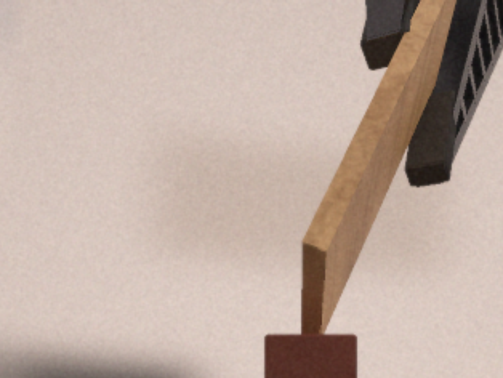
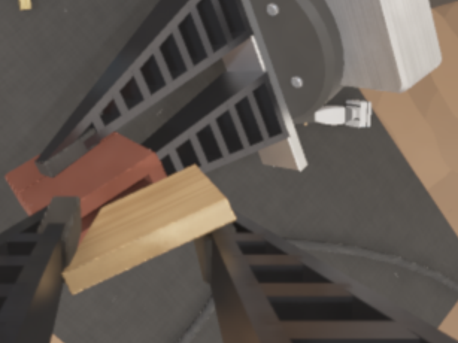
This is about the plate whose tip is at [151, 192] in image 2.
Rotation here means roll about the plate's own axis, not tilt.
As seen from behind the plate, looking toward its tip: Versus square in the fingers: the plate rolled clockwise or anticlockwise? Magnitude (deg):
25.0° anticlockwise

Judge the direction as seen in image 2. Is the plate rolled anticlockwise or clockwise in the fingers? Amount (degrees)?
25.0° anticlockwise

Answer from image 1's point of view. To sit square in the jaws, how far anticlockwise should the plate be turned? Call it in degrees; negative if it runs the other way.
25.0
